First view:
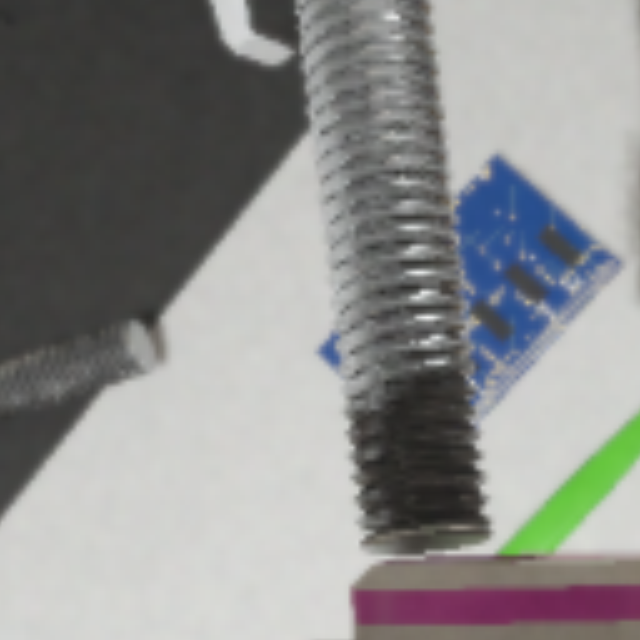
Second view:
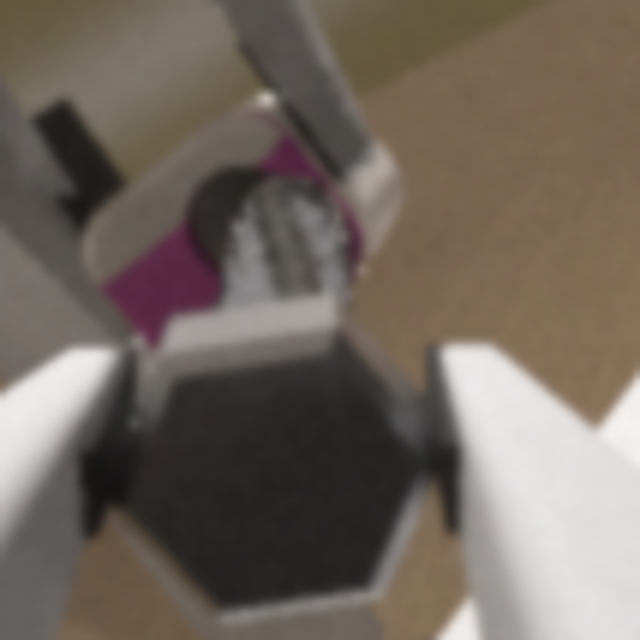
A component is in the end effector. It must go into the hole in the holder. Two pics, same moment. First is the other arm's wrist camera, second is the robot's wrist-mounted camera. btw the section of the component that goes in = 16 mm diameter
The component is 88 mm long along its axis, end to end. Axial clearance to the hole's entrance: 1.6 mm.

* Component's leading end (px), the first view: (428, 545)
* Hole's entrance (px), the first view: (472, 559)
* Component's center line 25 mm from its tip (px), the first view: (402, 332)
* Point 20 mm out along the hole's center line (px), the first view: (466, 377)
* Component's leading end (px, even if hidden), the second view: (290, 228)
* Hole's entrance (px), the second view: (244, 225)
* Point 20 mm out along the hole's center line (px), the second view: (210, 253)
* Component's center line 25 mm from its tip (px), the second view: (287, 277)
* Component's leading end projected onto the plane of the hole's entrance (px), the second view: (292, 226)
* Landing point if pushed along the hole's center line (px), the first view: (428, 559)
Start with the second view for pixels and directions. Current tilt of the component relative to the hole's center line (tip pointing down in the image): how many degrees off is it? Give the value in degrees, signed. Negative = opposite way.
-3
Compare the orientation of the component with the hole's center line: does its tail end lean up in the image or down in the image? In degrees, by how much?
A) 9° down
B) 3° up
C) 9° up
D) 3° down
D
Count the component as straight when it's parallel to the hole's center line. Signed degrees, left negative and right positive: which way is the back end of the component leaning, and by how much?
+10°
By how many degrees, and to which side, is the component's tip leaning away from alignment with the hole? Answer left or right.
10 degrees, left
